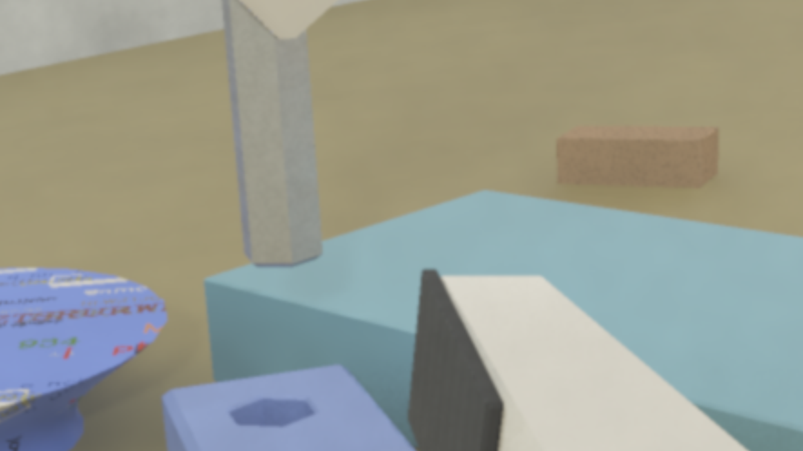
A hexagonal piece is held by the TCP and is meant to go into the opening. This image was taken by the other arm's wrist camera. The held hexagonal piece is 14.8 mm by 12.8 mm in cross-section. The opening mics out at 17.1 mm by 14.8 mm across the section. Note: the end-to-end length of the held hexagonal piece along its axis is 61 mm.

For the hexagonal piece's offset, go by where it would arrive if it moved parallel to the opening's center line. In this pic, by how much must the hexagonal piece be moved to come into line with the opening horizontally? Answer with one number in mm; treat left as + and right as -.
+4.4 mm
